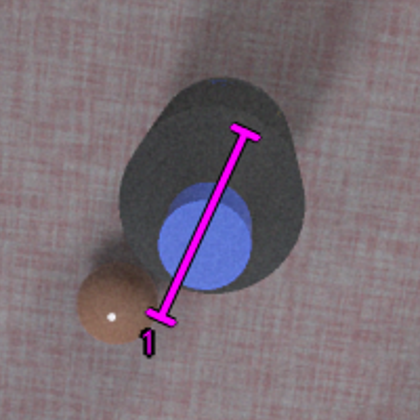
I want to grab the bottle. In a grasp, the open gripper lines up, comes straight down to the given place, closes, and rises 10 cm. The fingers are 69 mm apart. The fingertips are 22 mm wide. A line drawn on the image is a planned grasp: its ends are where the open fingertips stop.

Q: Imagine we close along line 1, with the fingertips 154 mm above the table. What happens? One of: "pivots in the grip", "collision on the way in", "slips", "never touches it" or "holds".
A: holds
